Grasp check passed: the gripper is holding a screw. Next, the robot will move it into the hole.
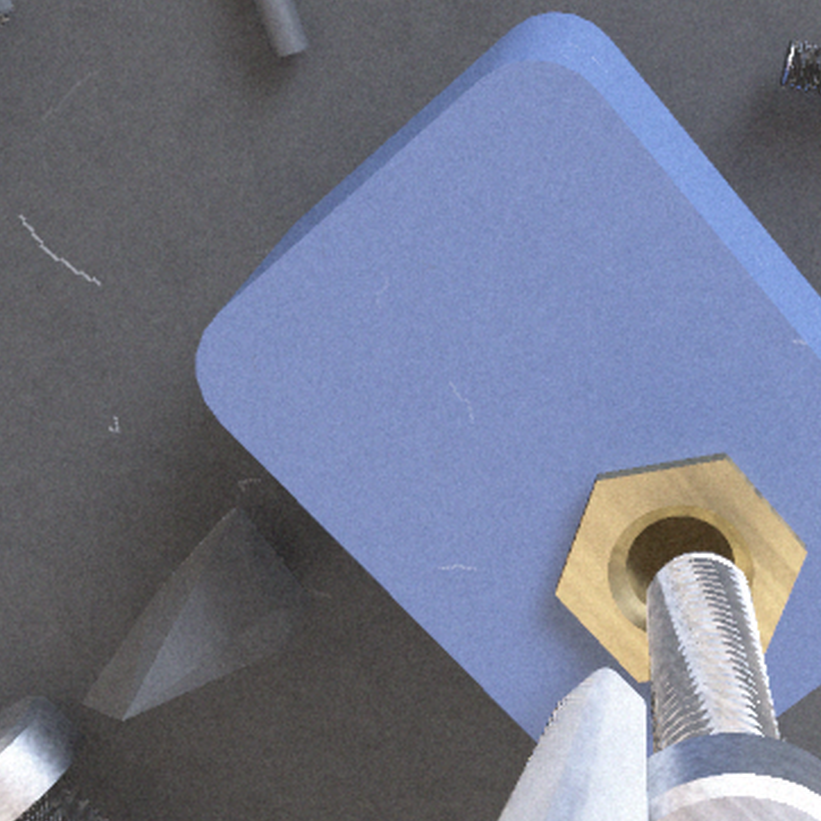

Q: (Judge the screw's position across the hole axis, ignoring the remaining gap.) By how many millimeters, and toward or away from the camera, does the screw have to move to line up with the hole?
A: 2.6 mm toward the camera.
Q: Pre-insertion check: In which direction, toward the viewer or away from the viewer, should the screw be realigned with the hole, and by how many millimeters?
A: Toward the viewer, 2.6 mm
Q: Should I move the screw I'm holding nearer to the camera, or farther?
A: I should move it nearer.
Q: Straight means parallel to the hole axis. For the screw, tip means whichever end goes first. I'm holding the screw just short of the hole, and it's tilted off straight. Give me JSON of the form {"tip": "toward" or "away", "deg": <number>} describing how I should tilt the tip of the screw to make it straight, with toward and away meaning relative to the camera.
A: {"tip": "toward", "deg": 2.4}
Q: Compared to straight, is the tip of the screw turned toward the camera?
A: No
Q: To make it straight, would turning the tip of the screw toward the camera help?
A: Yes
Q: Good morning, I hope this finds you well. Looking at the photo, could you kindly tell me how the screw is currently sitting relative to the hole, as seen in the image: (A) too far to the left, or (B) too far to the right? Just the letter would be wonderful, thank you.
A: B
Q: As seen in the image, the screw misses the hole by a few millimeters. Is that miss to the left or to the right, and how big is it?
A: To the right, 1.9 mm
